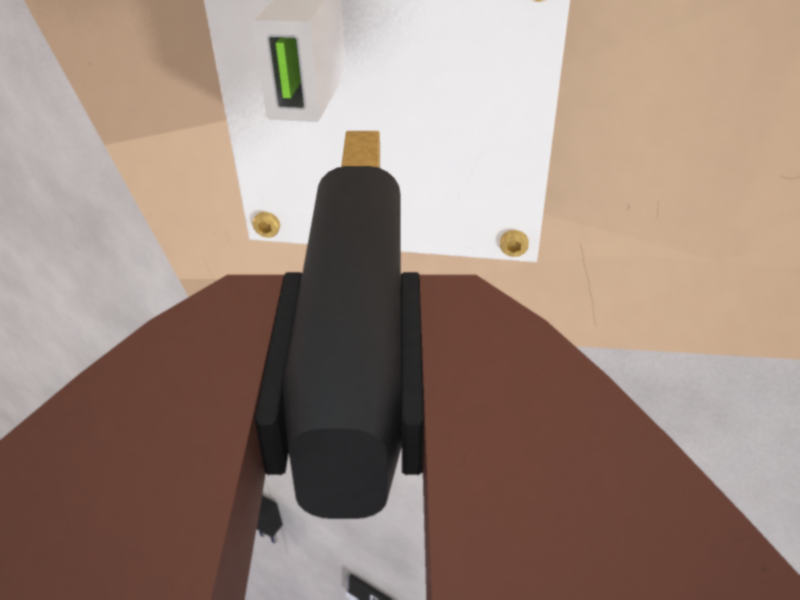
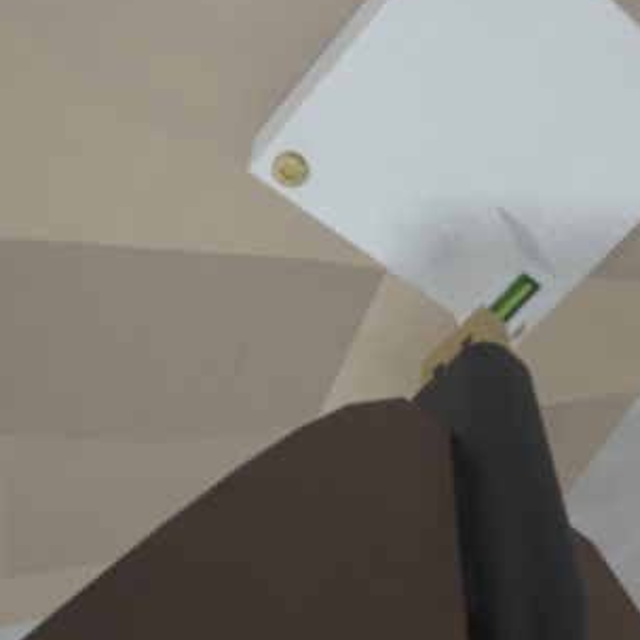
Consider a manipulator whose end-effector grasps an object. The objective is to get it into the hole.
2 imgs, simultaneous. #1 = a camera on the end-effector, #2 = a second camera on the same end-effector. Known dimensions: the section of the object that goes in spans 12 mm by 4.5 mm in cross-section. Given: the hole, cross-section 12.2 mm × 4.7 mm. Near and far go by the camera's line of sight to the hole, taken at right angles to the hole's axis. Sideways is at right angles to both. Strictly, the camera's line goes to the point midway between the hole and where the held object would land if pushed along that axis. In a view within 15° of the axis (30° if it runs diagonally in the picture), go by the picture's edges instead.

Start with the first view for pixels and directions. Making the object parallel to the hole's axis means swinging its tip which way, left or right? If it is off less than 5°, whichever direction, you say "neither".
Right

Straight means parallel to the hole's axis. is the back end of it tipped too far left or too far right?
right

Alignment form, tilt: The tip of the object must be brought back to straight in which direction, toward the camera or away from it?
The tip must be brought back 5.4° toward the camera.

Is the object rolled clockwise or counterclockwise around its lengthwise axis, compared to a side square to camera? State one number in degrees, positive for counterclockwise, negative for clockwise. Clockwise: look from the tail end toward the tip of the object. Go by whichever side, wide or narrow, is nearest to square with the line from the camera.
5.9
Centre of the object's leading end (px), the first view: (364, 170)
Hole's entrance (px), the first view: (287, 73)
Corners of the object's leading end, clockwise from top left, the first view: (345, 129), (380, 129), (381, 209), (349, 209)
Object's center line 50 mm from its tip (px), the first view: (339, 475)
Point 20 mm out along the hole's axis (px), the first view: (249, 126)
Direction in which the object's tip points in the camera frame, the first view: [0.00, -0.63, 0.78]
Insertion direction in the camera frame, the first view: [0.16, -0.63, 0.76]
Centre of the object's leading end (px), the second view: (463, 343)
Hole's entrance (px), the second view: (508, 303)
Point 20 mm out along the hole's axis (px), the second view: (540, 373)
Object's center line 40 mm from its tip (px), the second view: (489, 591)
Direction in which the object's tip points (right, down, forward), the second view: [0.00, -0.31, 0.95]
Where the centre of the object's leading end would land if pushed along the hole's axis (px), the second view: (431, 241)
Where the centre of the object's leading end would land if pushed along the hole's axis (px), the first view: (399, 83)

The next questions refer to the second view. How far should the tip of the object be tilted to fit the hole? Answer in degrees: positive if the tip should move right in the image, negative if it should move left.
-5.1°

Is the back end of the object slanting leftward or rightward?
It slants leftward.
